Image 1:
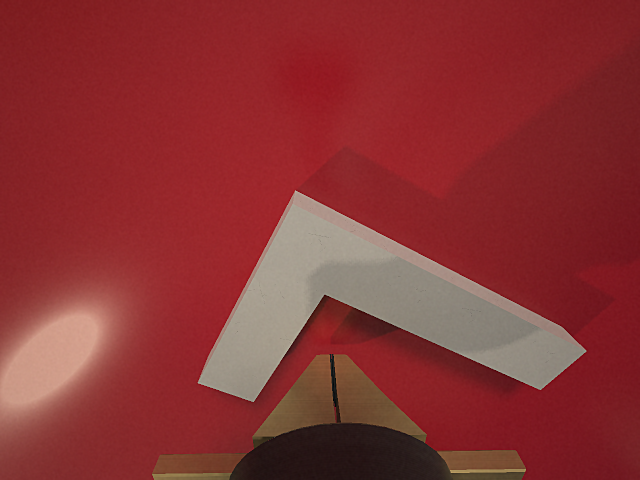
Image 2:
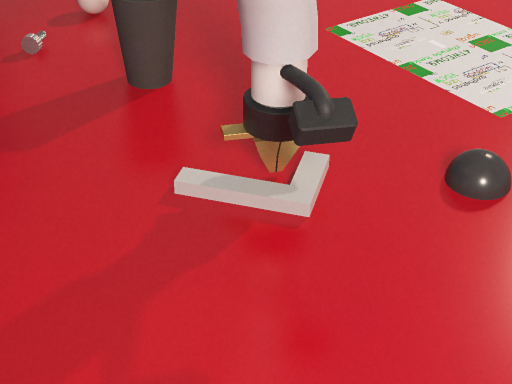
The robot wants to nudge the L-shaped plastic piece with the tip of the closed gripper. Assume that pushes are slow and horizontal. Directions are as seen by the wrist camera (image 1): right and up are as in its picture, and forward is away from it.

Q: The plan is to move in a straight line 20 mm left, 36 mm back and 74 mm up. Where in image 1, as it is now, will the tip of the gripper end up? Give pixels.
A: [271, 165]

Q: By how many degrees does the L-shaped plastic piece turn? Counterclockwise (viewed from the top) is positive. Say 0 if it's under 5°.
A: -44

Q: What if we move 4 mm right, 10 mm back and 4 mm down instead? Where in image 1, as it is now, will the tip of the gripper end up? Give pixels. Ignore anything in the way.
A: [341, 376]

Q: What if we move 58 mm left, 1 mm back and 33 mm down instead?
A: [195, 435]
